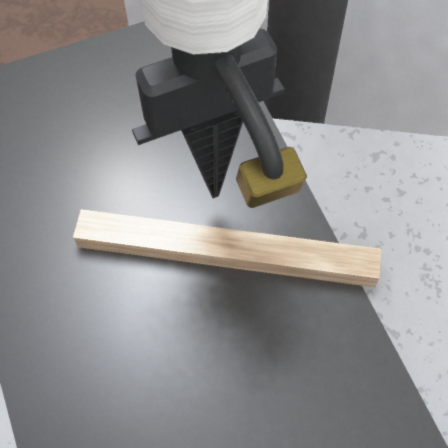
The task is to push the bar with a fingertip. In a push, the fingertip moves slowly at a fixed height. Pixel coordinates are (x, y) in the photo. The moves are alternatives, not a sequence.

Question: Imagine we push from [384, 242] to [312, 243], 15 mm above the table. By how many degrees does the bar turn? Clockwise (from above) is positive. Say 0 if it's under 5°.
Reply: 0

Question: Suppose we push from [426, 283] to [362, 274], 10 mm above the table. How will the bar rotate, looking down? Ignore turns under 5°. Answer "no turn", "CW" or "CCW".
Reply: no turn

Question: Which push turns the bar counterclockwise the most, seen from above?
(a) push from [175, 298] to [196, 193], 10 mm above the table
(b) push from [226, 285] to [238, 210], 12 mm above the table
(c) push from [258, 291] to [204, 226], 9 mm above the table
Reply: (b)

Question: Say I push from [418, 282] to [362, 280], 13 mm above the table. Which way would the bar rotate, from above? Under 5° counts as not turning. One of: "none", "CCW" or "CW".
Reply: none

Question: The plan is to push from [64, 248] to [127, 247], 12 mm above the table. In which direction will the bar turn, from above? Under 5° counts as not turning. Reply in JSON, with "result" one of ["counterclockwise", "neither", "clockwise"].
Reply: {"result": "neither"}

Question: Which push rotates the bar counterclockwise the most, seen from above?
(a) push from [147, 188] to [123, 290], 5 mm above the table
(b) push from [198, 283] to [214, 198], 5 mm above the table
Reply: (a)
